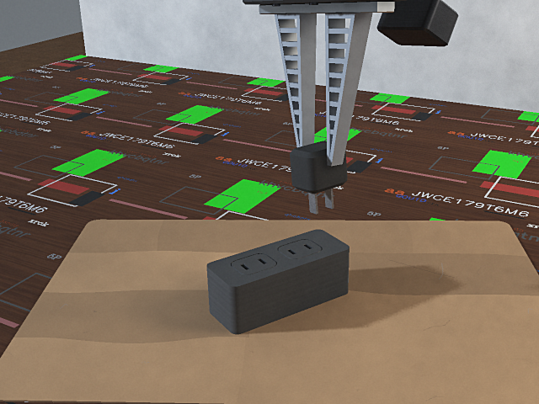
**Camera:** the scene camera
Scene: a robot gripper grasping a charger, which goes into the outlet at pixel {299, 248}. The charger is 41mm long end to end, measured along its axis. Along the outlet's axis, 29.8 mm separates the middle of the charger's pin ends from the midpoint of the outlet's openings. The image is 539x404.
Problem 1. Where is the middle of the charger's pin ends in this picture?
[321, 210]
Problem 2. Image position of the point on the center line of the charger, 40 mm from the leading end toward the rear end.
[317, 147]
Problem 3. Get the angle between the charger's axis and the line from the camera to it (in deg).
71.4 degrees
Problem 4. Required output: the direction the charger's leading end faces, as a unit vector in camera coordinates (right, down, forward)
[0.09, 0.95, 0.30]
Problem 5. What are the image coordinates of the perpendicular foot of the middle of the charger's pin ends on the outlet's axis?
[299, 206]
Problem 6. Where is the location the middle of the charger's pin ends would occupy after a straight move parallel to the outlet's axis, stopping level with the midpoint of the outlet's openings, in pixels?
[321, 253]
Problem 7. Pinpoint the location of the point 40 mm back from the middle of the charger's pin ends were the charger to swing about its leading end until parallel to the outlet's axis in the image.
[322, 149]
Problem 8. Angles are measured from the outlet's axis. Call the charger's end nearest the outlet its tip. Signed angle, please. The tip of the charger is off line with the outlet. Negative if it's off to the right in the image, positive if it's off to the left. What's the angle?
-4.4°
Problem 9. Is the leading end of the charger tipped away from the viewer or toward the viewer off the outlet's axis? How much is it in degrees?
Toward, 6.1 degrees
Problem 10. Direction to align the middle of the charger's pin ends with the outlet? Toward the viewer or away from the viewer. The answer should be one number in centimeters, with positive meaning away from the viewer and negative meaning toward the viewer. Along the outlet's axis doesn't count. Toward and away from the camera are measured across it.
0.58
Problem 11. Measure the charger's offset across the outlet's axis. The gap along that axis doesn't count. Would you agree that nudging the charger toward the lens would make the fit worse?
Yes
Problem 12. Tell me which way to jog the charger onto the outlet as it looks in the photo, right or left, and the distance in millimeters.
Left, 13.8 millimeters
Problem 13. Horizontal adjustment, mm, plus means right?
-13.8 mm
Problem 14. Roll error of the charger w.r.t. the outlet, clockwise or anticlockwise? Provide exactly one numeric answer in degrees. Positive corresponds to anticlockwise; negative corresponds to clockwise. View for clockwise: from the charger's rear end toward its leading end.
3.8
